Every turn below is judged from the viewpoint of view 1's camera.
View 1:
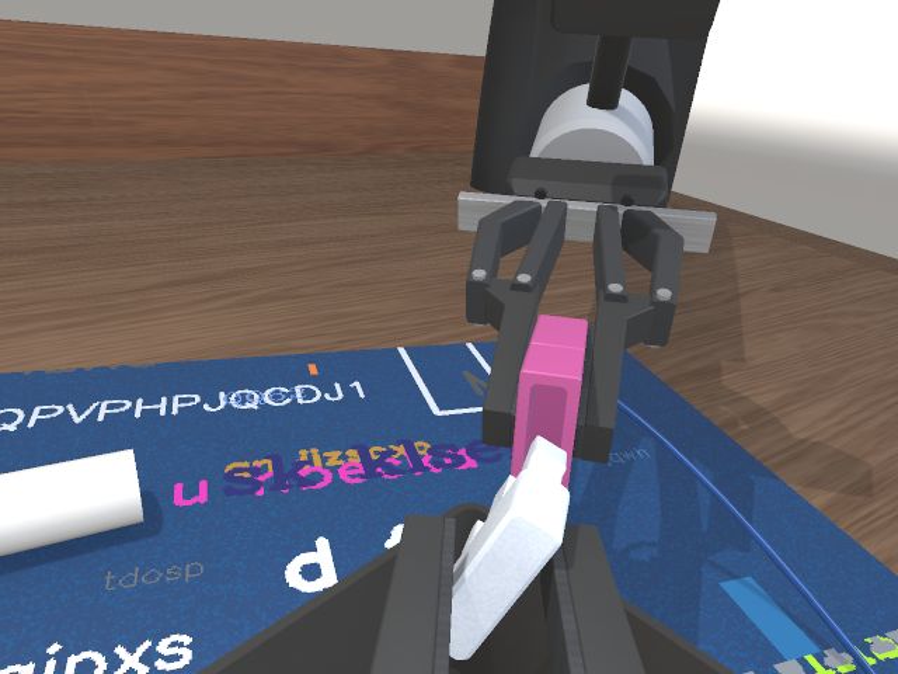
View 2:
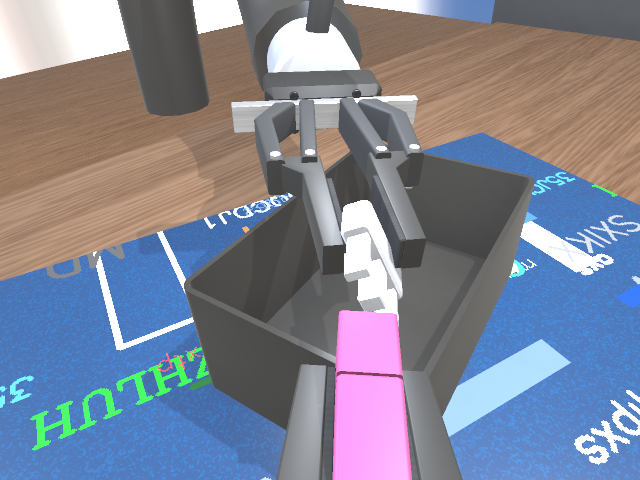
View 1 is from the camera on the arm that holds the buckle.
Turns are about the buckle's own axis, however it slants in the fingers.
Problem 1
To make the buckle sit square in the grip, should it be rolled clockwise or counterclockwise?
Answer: counterclockwise
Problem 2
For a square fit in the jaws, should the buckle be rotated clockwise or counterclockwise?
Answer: counterclockwise
